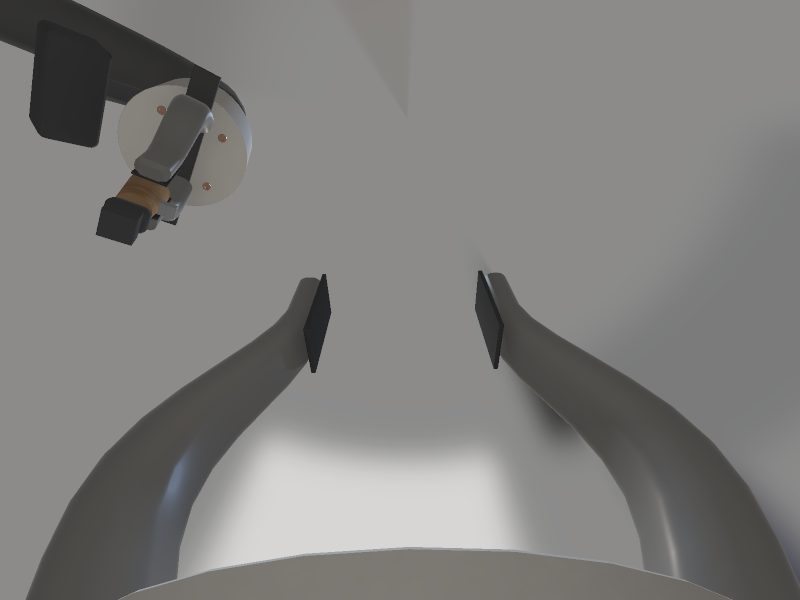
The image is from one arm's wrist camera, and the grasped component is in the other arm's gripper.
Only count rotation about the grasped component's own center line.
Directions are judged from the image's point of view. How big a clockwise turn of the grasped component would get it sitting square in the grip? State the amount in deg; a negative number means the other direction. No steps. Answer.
0
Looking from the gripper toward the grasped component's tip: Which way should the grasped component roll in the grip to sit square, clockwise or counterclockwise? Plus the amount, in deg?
0°
